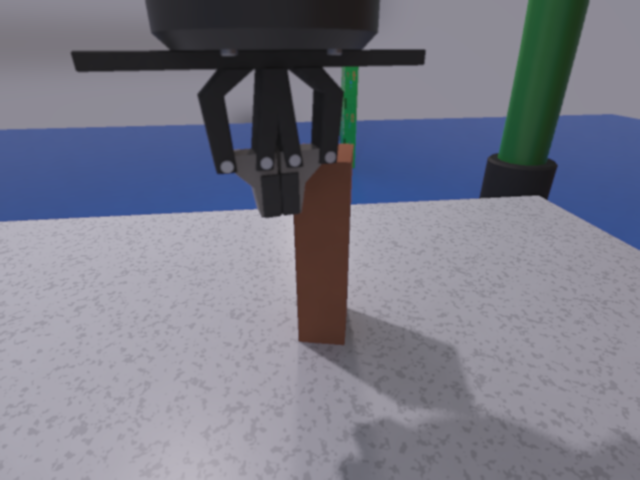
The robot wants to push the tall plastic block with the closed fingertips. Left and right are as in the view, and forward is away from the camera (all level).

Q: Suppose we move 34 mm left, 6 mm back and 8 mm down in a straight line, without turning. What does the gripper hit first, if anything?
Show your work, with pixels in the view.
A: Path of the gripper's tip: [279, 210] to [201, 234]
Height above the table: 95 mm to 87 mm
Nothing is in the way.
Answer: Nothing
